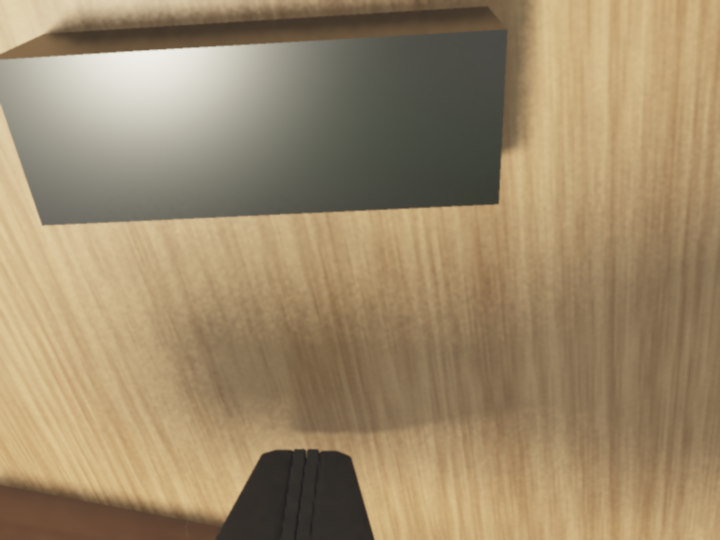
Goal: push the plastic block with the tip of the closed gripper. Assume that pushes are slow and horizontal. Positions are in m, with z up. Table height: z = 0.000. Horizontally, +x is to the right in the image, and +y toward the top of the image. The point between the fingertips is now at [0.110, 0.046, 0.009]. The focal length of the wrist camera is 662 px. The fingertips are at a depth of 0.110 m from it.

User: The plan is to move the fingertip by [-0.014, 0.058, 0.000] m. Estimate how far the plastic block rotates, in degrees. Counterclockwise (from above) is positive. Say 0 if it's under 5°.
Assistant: -22

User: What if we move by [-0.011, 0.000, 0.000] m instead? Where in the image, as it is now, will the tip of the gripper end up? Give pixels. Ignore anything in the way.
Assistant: [241, 460]

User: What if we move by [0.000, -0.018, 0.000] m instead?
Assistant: [311, 531]
